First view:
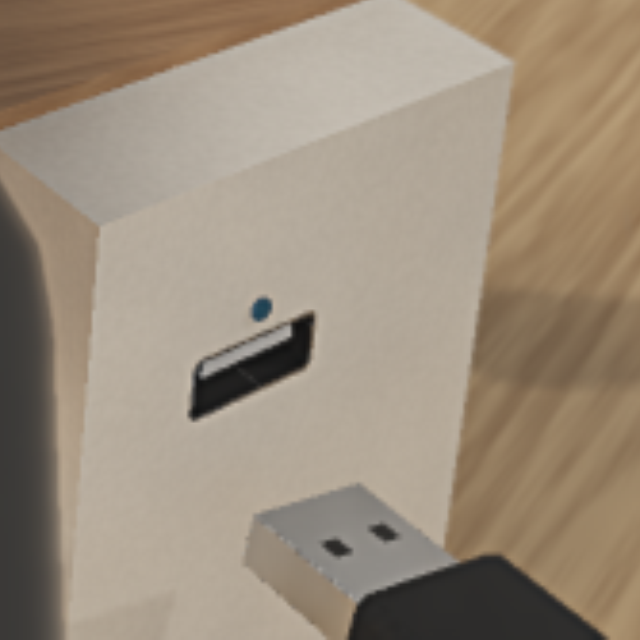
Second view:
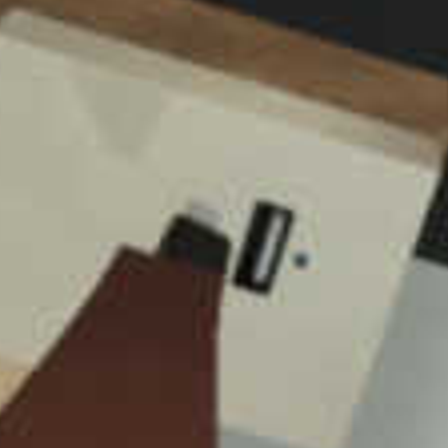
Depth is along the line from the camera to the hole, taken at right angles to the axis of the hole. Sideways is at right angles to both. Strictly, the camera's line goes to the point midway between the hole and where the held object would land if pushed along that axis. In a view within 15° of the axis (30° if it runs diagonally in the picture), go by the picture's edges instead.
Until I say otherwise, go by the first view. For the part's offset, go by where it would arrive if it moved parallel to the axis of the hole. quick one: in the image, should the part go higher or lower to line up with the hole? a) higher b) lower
a

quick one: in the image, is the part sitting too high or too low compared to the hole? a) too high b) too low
b

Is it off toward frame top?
No

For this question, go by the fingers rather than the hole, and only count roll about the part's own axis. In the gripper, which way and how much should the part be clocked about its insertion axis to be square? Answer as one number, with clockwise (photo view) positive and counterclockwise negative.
-10.6°

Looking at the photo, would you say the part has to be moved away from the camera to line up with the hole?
No

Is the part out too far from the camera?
Yes

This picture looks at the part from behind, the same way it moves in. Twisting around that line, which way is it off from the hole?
Clockwise.
